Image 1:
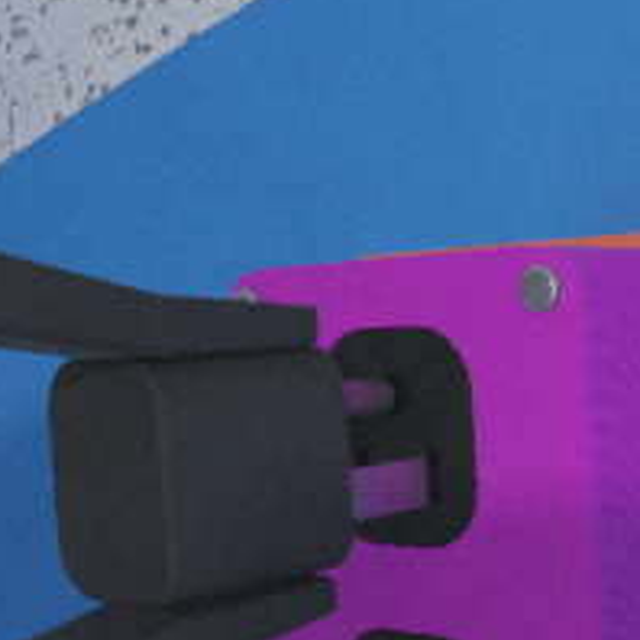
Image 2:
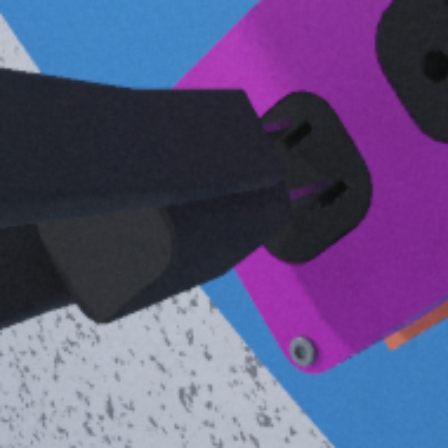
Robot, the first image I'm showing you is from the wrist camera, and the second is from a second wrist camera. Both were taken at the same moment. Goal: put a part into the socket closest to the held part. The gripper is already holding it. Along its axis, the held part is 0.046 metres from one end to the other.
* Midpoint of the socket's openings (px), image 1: (393, 437)
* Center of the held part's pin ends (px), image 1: (386, 440)
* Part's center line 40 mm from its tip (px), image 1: (147, 477)
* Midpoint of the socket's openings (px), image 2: (296, 179)
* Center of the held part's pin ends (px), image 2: (281, 175)
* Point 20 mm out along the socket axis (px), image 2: (226, 197)
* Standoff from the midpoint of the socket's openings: 0.0033 m
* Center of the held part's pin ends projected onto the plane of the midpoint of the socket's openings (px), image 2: (292, 173)
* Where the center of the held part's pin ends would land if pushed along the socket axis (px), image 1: (402, 437)
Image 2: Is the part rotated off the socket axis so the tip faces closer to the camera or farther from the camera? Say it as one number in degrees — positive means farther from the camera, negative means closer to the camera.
1
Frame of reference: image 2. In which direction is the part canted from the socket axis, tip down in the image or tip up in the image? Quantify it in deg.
Up, 2°
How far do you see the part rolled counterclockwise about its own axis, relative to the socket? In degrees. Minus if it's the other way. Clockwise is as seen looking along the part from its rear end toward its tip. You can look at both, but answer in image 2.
-1
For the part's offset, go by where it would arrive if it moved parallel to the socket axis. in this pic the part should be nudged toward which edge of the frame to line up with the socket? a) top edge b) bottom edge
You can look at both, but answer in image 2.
b
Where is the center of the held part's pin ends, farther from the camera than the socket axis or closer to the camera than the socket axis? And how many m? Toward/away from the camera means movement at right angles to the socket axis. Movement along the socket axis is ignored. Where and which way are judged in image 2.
Farther, 0.0005 m
